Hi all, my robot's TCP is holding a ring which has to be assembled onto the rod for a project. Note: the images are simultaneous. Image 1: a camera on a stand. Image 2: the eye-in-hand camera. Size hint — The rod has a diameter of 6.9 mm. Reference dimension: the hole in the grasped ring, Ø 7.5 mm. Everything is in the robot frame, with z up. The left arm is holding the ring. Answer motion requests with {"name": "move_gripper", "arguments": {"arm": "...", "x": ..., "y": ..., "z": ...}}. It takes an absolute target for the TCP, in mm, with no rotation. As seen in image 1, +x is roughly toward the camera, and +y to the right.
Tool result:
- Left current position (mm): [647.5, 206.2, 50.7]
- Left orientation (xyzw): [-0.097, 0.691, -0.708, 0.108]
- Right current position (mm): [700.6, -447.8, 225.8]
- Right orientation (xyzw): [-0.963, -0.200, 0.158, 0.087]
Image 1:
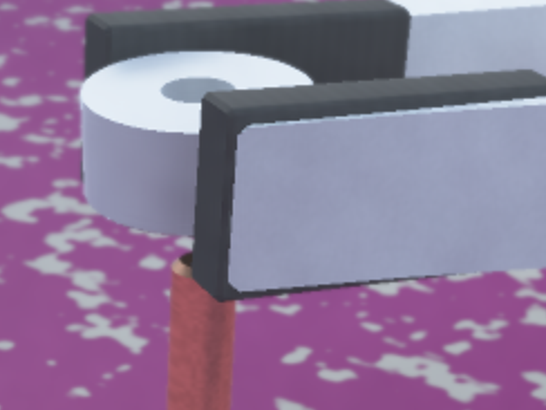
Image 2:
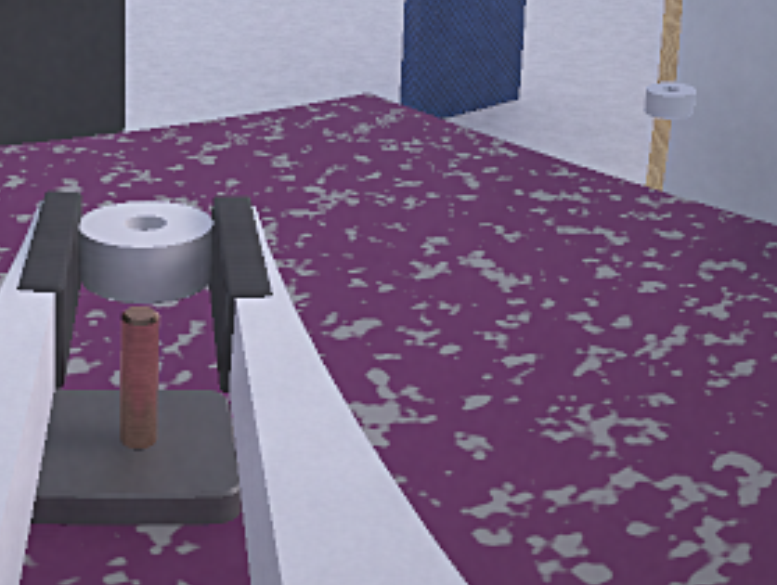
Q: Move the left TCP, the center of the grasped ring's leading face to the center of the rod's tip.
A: {"name": "move_gripper", "arguments": {"arm": "left", "x": 648.3, "y": 207.1, "z": 43.6}}

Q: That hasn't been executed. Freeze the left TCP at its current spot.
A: {"name": "move_gripper", "arguments": {"arm": "left", "x": 647.5, "y": 206.2, "z": 50.7}}

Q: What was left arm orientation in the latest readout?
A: [-0.097, 0.691, -0.708, 0.108]
